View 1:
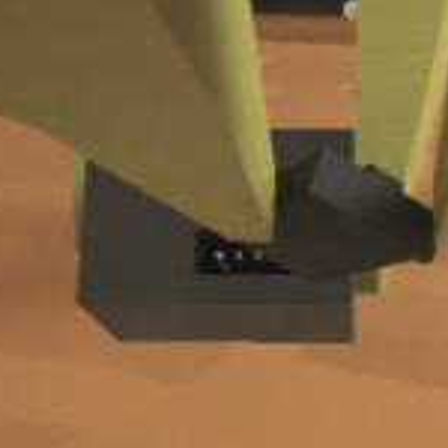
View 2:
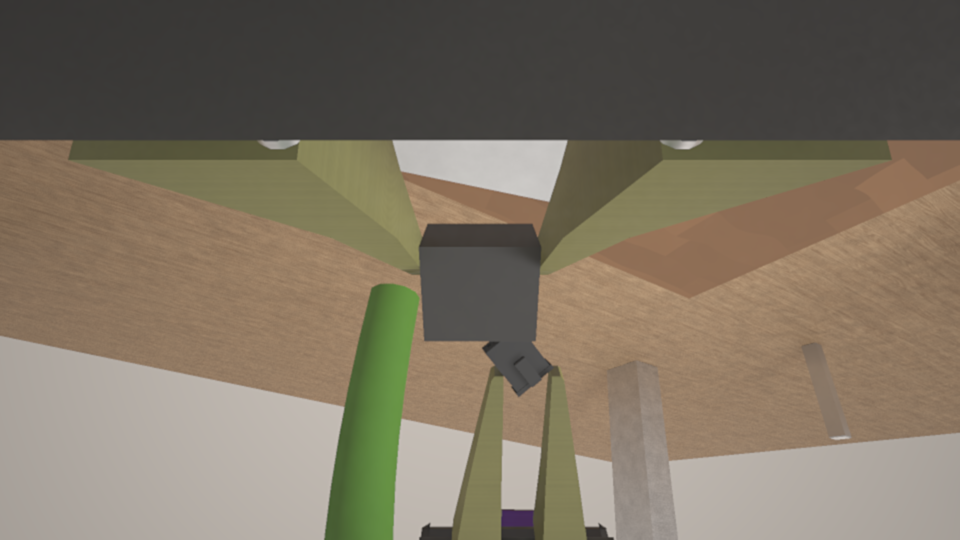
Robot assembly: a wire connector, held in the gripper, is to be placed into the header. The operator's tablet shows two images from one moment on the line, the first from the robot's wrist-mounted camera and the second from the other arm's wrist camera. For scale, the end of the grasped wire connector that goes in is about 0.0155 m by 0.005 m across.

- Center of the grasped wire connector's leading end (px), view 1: [269, 238]
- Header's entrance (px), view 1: [257, 252]
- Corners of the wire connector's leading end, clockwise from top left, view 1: [223, 190], [325, 247], [313, 284], [209, 228]
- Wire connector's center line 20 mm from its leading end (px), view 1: [363, 209]
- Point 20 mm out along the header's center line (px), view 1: [245, 213]
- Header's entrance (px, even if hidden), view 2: [494, 315]
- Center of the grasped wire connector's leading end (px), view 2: [499, 336]
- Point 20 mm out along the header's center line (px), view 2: [494, 363]
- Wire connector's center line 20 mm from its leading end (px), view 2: [529, 373]
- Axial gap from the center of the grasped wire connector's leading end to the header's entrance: 8.5 mm
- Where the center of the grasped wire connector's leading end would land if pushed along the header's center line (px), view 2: [500, 315]
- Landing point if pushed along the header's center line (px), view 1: [273, 253]

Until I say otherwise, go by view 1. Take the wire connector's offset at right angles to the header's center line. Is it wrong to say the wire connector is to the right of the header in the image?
No

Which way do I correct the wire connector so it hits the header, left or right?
left

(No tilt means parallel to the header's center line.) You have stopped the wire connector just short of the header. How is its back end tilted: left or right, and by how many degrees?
Right, 34°

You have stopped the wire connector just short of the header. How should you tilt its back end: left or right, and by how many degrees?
Left, 34°

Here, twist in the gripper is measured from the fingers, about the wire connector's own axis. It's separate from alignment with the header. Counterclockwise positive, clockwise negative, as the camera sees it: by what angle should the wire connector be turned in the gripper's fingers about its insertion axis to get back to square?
20°

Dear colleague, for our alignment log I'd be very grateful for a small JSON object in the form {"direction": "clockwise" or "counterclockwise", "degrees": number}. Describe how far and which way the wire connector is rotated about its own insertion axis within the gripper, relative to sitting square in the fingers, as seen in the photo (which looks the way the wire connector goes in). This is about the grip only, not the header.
{"direction": "clockwise", "degrees": 20}

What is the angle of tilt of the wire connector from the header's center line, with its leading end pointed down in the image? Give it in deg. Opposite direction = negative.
-2

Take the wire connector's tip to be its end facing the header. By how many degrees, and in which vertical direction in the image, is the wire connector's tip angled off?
2° up

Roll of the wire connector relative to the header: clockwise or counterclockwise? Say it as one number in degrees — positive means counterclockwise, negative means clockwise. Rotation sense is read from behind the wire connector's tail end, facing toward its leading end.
-19

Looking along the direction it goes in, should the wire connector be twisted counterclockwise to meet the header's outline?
Yes.

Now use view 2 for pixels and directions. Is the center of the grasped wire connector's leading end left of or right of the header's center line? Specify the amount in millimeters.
Right, 1.9 mm
